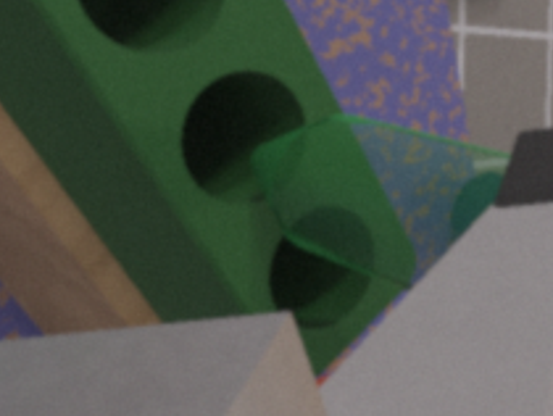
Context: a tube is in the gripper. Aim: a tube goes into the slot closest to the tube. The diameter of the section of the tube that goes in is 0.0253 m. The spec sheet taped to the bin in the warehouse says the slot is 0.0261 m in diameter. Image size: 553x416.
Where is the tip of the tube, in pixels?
(265, 160)
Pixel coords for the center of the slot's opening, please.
(247, 137)
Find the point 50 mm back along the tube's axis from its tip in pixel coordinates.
(439, 216)
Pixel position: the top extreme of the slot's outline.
(259, 71)
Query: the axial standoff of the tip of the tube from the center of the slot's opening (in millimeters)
2.1 mm
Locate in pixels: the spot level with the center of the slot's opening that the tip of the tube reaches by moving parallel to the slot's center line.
(259, 159)
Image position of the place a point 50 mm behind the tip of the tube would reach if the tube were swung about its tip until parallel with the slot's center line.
(447, 185)
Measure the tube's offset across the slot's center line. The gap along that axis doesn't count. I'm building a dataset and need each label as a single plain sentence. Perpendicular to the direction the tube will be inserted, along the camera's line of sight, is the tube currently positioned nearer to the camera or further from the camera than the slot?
It is positioned further from the camera.
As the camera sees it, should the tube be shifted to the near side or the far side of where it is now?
the near side
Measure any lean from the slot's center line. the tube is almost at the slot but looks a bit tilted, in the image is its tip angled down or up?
its tip is angled up.
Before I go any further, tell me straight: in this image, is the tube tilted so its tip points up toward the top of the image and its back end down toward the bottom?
Yes
